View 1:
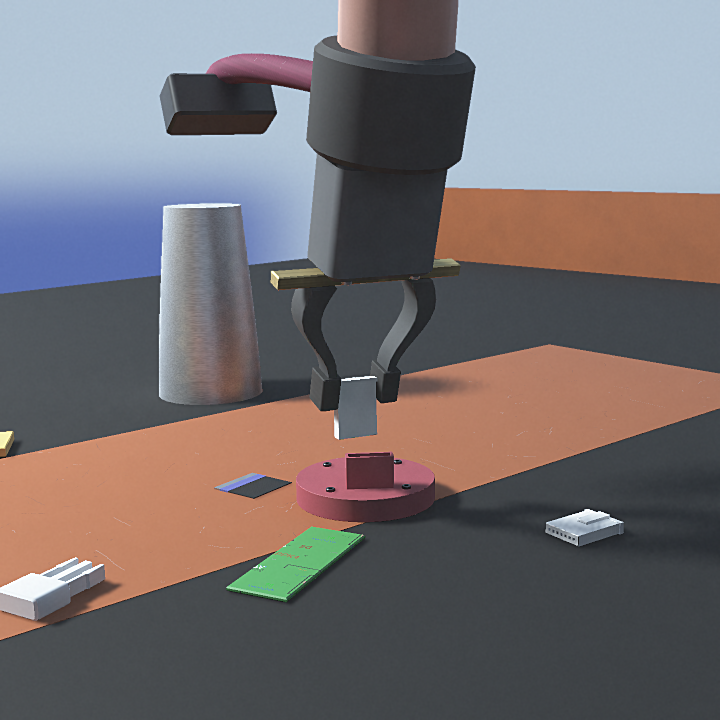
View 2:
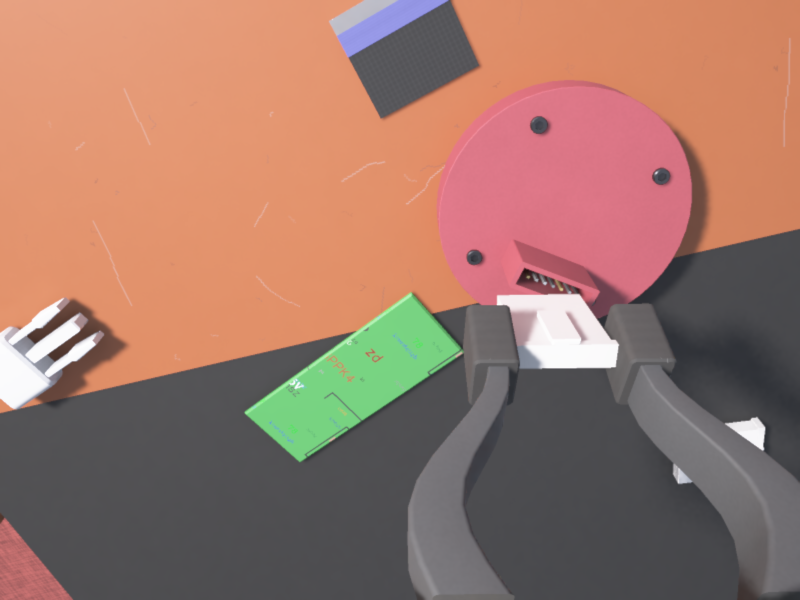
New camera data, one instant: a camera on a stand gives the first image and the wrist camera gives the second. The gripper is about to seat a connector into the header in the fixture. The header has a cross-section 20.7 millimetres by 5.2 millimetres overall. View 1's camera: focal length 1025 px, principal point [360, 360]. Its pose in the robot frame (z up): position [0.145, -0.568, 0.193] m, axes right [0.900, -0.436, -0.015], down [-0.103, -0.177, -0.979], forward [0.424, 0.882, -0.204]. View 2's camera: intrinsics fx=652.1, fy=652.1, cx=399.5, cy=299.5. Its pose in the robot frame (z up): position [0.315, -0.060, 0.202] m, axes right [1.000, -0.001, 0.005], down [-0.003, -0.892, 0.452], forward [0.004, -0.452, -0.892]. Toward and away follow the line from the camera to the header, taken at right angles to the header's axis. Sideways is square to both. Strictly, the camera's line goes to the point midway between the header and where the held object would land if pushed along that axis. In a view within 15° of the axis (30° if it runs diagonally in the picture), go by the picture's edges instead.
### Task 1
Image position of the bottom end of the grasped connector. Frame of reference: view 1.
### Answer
[356, 436]
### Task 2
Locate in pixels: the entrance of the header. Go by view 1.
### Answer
[369, 454]
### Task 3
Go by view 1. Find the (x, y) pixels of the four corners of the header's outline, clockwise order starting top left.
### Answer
[347, 454], [389, 452], [390, 455], [348, 457]
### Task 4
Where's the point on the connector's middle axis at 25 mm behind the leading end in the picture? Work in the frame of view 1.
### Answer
[354, 385]
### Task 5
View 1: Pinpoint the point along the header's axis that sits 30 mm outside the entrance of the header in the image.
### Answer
[368, 395]
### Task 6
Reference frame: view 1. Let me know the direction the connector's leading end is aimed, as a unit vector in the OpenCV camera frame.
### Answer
[0.03, 0.99, 0.14]
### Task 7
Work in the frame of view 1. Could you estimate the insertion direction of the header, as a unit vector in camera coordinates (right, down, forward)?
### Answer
[0.02, 0.98, 0.20]
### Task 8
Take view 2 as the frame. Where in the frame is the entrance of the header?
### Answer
[554, 288]
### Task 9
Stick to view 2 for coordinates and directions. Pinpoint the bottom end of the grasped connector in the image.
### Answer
[537, 303]
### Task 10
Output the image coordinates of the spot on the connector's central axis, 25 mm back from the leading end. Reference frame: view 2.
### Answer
[561, 349]
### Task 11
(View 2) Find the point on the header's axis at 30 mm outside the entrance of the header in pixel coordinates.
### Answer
[583, 346]
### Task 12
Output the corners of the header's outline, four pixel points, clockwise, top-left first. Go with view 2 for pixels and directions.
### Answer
[524, 267], [593, 293], [583, 309], [515, 284]
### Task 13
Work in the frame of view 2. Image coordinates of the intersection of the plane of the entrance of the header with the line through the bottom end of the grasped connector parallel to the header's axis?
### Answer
[530, 286]
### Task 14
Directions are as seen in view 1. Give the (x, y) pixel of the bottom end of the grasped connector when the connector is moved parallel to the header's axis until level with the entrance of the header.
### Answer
[356, 456]
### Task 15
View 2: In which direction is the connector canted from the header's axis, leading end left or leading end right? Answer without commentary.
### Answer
Left
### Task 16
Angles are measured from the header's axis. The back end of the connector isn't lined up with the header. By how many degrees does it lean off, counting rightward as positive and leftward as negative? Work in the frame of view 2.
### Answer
+2.3°
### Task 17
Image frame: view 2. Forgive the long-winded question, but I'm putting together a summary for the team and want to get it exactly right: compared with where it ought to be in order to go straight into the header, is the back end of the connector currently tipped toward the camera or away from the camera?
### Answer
Toward
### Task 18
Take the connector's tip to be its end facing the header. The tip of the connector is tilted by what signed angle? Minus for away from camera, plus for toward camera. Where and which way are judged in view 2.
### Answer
-2.9°
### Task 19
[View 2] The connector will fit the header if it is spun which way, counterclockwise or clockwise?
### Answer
clockwise
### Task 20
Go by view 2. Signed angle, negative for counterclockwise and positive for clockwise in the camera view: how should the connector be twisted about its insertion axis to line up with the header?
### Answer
22.1°
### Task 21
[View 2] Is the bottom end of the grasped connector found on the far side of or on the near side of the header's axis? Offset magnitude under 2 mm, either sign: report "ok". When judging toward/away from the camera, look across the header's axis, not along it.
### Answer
Near side
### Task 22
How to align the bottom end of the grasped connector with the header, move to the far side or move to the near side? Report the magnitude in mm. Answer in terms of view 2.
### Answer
Far side, 4 mm
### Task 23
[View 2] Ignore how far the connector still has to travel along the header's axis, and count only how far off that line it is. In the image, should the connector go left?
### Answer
No
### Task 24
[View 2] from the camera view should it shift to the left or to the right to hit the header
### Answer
to the right
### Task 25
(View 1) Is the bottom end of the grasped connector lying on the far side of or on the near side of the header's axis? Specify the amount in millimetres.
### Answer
Near side, 2 mm
